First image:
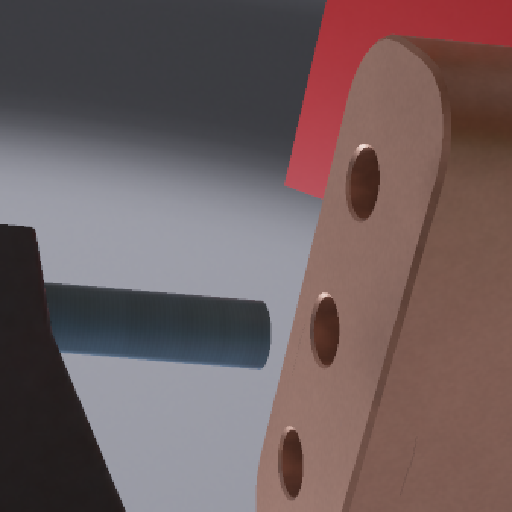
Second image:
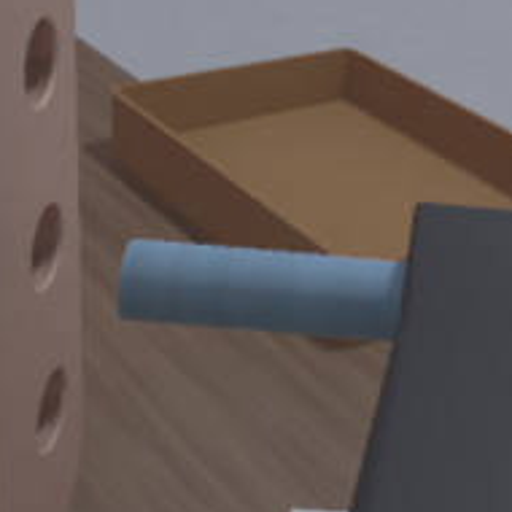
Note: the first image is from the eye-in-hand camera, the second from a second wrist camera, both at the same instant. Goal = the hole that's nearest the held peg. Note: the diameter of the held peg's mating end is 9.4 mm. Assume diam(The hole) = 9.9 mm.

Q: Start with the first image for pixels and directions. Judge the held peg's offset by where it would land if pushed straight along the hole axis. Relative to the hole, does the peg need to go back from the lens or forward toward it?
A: Back from the lens, 4.2 mm.
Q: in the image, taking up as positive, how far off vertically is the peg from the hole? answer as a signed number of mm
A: -1.4 mm
